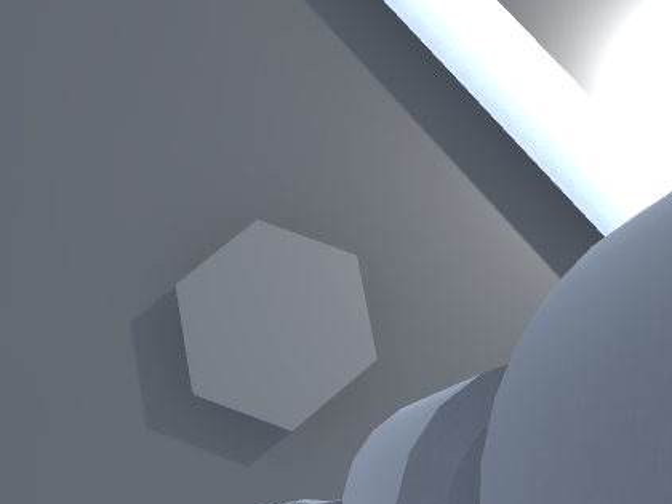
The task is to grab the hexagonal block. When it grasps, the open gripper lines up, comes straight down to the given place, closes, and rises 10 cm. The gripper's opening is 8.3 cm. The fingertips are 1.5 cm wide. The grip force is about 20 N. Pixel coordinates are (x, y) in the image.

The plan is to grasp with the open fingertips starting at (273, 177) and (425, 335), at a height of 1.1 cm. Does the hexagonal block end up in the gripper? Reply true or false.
false
